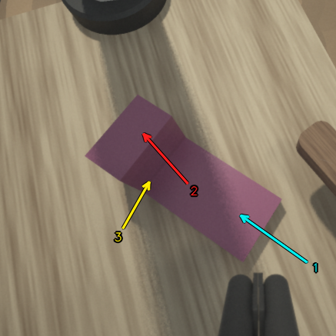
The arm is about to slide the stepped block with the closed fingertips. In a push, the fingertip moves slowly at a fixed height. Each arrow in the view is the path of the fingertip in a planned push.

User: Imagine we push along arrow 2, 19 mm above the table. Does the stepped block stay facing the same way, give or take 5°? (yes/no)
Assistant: yes
